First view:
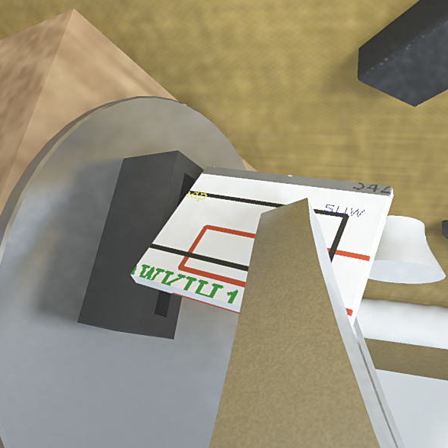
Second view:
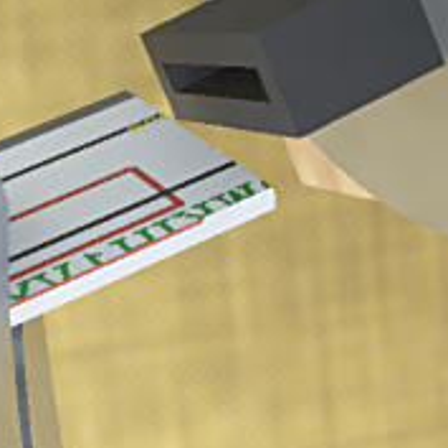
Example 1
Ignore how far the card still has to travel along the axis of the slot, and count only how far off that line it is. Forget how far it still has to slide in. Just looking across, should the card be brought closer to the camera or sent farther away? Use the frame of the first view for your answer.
farther away

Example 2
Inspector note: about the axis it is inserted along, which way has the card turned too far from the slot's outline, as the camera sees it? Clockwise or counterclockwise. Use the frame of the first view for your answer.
clockwise

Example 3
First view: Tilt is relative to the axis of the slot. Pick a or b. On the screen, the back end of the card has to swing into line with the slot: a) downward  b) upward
b

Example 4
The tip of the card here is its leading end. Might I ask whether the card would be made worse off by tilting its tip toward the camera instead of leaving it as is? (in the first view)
Yes

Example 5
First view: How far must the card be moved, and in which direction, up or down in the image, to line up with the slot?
4 mm down
